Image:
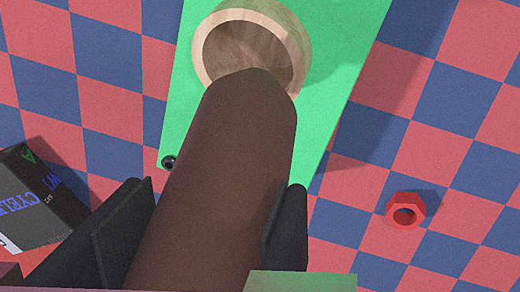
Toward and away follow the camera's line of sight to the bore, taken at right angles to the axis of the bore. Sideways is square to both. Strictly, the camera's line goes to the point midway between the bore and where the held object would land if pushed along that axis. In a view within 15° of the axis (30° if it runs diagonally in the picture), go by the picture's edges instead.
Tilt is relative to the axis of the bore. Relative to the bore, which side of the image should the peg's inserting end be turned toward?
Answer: Right

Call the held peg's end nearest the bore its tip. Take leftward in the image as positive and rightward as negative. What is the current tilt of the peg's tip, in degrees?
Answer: 7°

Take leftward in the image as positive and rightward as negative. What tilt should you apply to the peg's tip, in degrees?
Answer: -7°

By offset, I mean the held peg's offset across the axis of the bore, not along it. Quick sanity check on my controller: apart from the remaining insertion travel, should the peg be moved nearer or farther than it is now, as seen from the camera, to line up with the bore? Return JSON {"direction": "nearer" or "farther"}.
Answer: {"direction": "nearer"}

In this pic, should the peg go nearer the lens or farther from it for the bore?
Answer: Nearer

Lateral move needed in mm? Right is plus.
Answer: -6 mm

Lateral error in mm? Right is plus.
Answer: 6 mm

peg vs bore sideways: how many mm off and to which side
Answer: 6 mm, right
